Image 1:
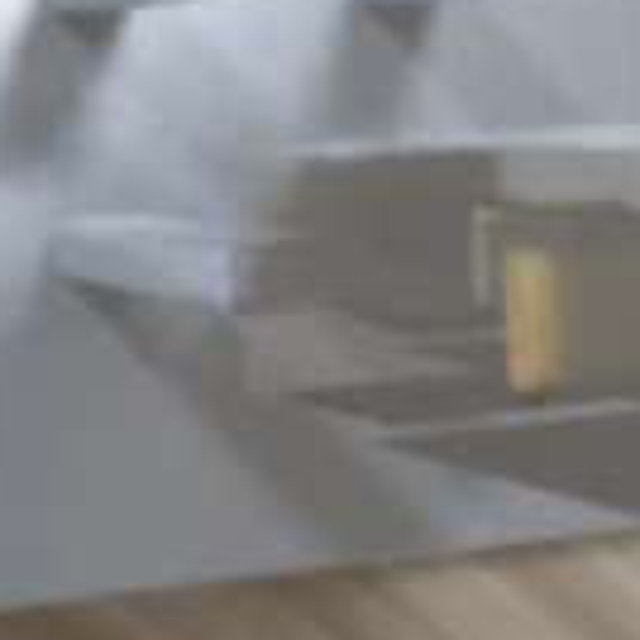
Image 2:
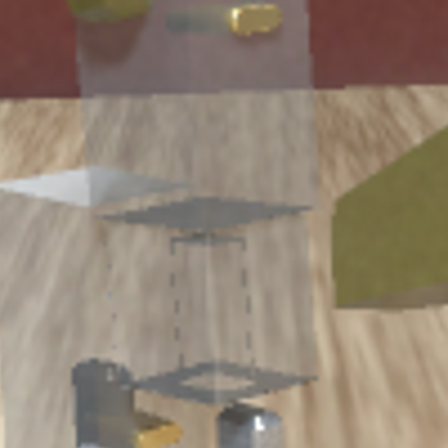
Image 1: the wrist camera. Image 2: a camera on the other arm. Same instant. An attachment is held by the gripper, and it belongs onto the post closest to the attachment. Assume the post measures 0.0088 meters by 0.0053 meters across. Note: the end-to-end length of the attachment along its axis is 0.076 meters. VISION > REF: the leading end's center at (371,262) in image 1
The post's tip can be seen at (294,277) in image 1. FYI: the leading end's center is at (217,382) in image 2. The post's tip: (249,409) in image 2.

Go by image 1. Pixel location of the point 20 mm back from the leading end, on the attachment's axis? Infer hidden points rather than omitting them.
(504,278)

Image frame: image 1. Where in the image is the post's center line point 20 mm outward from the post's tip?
(400,295)

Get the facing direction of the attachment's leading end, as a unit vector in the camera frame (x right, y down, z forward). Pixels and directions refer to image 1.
[-0.48, 0.05, 0.88]

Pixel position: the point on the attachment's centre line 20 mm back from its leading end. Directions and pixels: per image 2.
(205,222)

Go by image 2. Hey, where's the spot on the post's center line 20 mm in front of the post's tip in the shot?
(244,250)

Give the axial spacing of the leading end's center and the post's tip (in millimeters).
3

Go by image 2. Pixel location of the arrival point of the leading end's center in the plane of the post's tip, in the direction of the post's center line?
(218,403)

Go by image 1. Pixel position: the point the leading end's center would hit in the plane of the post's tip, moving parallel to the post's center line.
(357,260)

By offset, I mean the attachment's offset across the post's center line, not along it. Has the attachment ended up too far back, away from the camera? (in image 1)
Yes

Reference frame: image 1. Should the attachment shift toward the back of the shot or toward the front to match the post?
Toward the front

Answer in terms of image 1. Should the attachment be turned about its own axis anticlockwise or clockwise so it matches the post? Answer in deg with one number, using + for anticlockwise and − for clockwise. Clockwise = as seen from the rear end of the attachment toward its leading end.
0

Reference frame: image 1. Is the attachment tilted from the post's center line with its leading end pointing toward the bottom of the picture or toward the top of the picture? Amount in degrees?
1° down

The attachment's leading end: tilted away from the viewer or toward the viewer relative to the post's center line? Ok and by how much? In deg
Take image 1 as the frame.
3° toward

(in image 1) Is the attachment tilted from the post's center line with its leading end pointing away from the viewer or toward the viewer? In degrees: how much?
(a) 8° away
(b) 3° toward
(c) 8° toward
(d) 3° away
b

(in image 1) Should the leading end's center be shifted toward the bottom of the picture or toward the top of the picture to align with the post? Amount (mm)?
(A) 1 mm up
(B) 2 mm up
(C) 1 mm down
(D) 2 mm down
D

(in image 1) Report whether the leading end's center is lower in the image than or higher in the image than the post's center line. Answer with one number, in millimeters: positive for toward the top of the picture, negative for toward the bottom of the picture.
2
